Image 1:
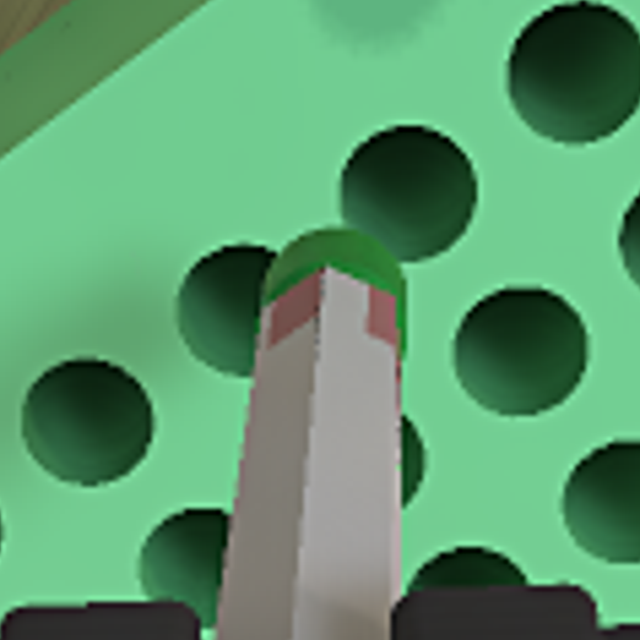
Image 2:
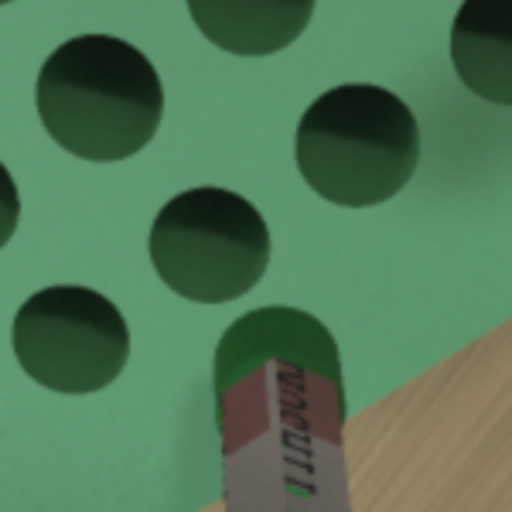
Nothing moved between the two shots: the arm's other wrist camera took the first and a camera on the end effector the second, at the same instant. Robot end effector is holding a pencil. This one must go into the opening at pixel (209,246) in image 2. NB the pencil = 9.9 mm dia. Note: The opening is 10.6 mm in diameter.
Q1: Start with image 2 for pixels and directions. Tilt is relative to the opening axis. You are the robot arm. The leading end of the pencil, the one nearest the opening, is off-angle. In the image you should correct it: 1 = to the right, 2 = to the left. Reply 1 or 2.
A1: 1
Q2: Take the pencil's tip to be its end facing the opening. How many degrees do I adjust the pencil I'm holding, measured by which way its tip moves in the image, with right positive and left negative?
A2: 2.4°
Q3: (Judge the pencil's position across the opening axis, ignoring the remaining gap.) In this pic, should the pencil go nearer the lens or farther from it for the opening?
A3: Farther
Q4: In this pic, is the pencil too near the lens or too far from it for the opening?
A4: Too near
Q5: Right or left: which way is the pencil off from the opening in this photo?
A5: It's off to the right.
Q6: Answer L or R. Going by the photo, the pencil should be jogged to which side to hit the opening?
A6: L
